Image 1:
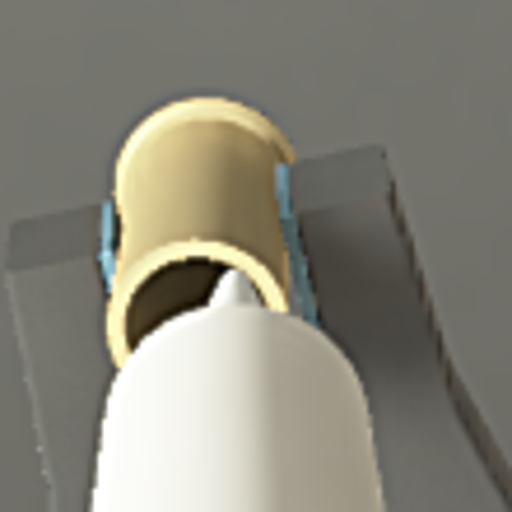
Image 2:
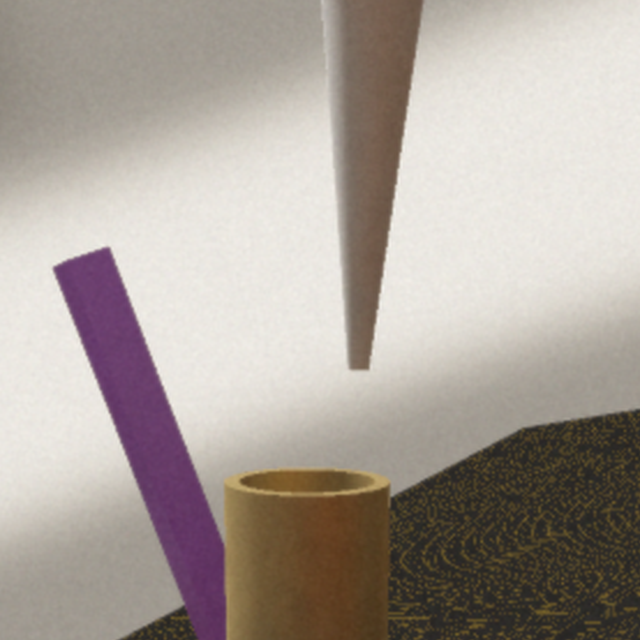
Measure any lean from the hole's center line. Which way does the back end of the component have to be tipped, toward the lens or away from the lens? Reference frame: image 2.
Toward the lens
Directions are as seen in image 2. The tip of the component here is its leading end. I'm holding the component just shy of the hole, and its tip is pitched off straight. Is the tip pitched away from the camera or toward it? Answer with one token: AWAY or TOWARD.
TOWARD
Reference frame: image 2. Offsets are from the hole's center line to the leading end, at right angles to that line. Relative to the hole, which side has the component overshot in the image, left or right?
Right
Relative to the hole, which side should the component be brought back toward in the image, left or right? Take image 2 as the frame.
Left
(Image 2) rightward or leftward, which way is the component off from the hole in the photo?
rightward
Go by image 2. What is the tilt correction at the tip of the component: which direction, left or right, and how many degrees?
Right, 2°
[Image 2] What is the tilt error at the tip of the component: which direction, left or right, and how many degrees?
Left, 2°
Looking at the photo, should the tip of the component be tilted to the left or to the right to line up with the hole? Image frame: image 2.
To the right.
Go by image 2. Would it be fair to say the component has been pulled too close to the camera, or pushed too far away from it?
pushed
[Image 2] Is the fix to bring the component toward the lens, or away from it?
Toward the lens, 6.1 mm.
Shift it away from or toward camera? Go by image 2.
Toward
